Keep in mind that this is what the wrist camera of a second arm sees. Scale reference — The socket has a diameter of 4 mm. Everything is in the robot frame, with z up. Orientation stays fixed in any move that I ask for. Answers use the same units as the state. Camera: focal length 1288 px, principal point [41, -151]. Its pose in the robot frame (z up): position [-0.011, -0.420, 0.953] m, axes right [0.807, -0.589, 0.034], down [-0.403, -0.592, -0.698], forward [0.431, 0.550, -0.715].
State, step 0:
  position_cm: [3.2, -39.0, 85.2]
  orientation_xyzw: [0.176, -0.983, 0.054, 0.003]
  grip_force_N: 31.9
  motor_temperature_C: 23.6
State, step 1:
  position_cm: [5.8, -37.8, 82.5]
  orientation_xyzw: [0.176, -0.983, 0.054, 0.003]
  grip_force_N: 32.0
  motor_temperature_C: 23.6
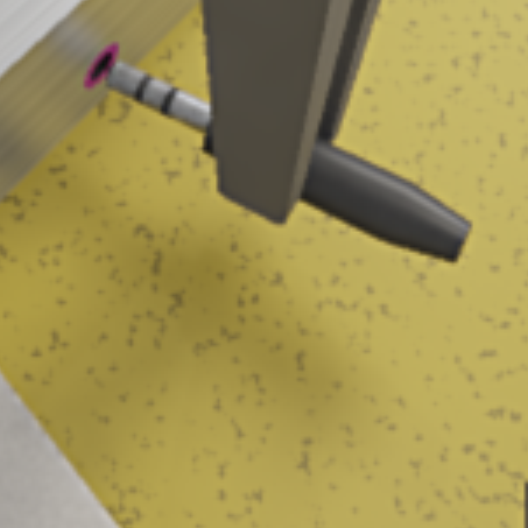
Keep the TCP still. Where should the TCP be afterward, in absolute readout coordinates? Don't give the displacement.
[5.8, -37.8, 82.5]

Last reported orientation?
[0.176, -0.983, 0.054, 0.003]

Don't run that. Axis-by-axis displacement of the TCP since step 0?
[2.6, 1.2, -2.7]
